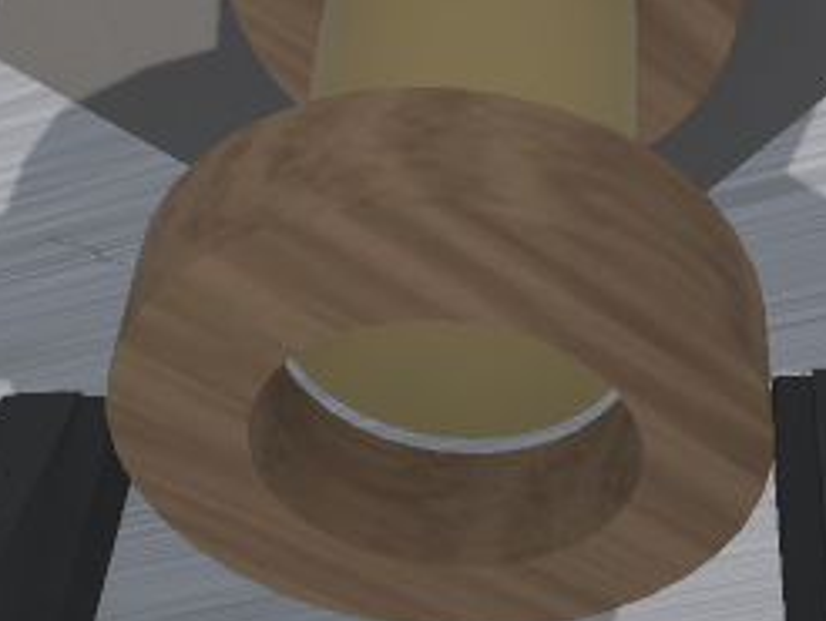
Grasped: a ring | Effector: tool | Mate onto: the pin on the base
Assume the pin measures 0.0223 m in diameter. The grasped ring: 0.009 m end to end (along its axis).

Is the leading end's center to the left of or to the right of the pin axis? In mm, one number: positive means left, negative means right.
-0.1
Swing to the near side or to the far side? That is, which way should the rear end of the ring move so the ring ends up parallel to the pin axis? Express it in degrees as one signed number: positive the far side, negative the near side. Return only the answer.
+2
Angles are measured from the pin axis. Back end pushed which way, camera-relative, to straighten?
Away from the camera.
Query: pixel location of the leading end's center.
[458, 337]
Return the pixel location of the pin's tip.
[458, 328]
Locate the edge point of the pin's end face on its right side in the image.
[635, 347]
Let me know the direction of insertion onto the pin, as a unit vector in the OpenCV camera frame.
[-0.02, -0.83, 0.55]
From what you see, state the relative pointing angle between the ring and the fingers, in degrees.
2
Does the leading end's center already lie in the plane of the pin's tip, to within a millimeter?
yes
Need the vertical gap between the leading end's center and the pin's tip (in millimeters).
0.7
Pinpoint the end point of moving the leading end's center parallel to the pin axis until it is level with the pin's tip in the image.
[458, 329]
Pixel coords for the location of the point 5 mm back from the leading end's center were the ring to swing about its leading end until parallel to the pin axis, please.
[453, 400]
